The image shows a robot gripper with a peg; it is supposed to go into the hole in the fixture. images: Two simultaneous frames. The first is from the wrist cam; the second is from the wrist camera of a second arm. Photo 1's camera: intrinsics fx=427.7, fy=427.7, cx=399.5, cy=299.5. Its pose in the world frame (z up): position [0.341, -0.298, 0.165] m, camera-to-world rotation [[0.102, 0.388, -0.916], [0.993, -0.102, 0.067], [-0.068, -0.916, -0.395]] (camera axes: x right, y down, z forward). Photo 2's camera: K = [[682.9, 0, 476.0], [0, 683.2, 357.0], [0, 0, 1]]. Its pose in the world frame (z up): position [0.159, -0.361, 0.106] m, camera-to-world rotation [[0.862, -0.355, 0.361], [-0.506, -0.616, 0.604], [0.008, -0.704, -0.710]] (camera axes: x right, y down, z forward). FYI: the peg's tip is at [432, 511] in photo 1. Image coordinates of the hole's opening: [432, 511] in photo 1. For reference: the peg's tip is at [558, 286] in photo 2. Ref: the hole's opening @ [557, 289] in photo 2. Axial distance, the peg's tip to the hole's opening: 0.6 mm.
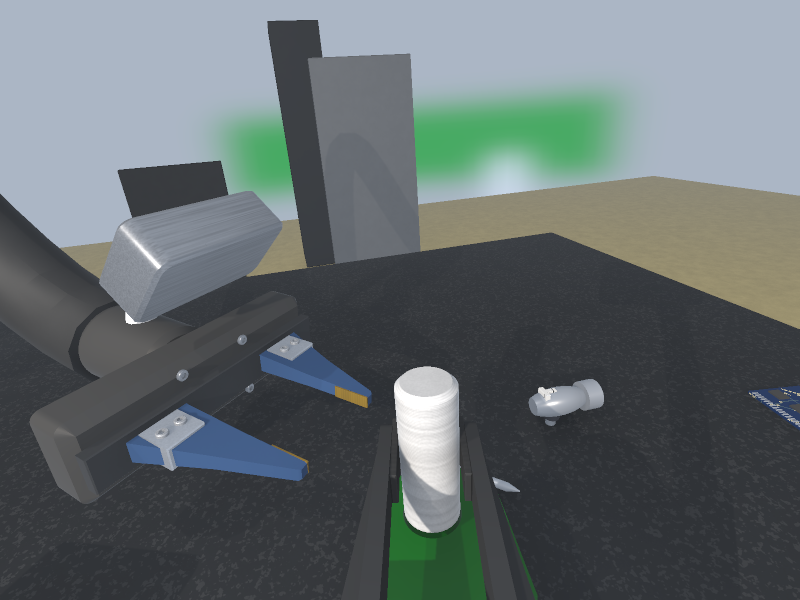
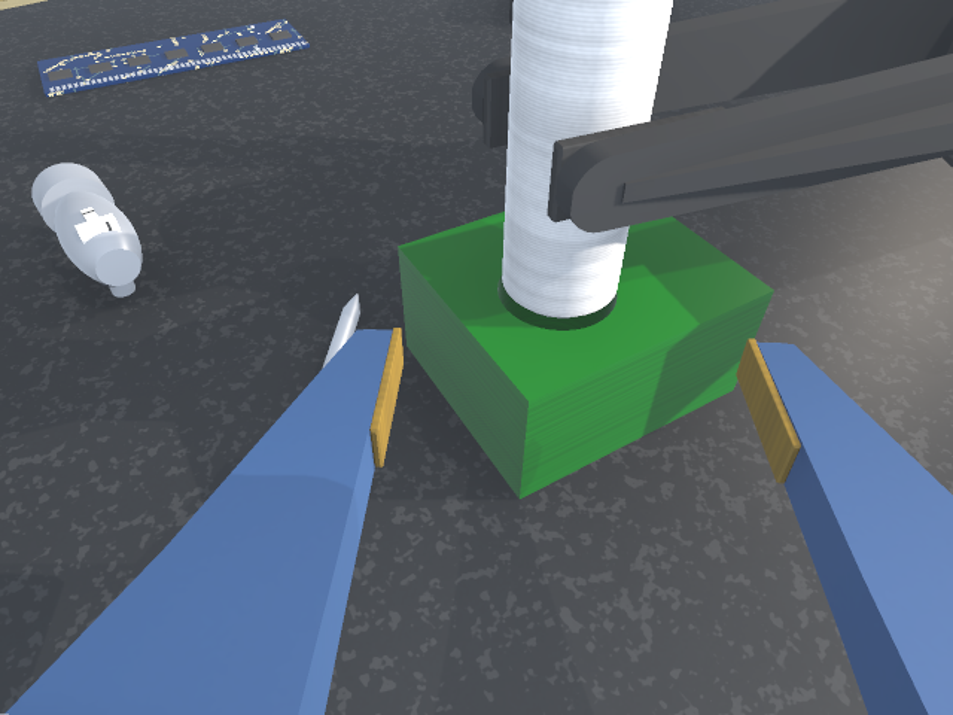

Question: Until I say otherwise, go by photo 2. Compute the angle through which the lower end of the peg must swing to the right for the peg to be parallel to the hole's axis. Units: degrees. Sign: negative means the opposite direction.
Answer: 0
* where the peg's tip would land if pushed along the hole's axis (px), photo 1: [432, 512]
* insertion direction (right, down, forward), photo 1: [0.07, 0.92, 0.40]
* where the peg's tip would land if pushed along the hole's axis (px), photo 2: [558, 289]
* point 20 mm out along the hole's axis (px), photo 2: [567, 198]
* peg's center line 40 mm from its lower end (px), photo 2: [583, 75]
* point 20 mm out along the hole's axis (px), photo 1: [430, 472]
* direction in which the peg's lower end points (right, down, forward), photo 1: [0.07, 0.92, 0.39]
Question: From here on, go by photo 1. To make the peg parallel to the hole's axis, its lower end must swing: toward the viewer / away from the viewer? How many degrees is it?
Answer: 0°
